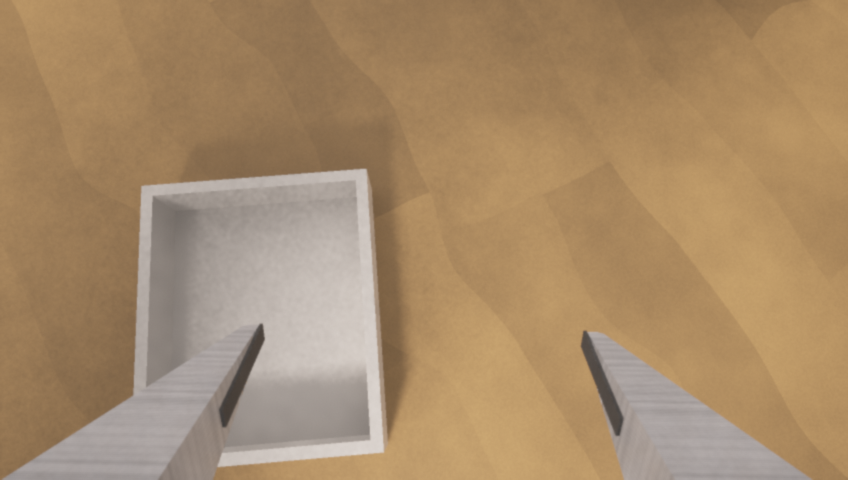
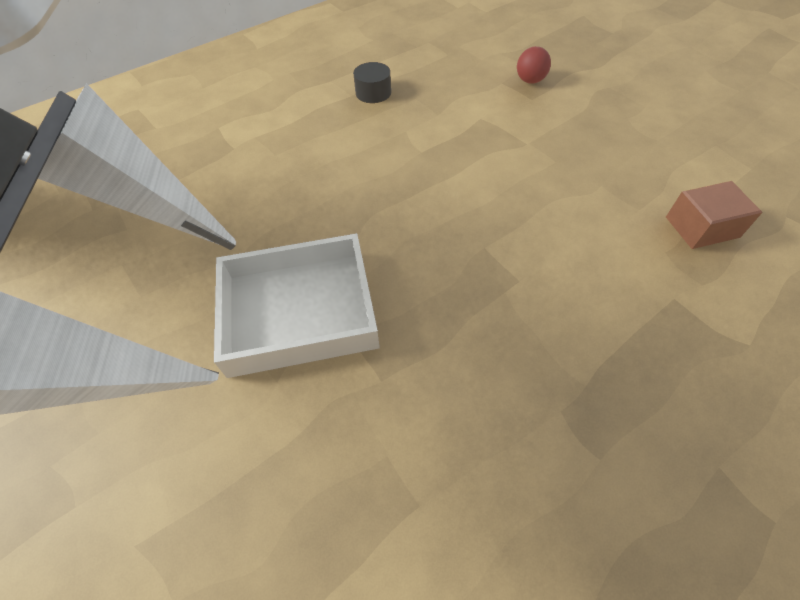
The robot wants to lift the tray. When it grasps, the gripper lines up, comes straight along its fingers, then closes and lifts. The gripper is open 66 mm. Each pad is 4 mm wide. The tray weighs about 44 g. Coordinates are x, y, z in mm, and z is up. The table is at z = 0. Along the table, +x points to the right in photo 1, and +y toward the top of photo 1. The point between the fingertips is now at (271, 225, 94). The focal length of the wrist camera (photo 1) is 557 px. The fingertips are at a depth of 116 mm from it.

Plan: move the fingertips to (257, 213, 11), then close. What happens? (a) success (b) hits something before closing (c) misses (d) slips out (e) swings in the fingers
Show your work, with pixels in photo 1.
Open fingertips: (284, 385) and (474, 389)
Their height above the table: 11 mm
Way in: clear.
The fingers overlap it by 16 mm from their tips.
Width at the pads: 4 mm
Once gripped, the pads press on it head-on.
Weight: about 44 g
Center of mass: (267, 316)
The pads can hold that.
Answer: a
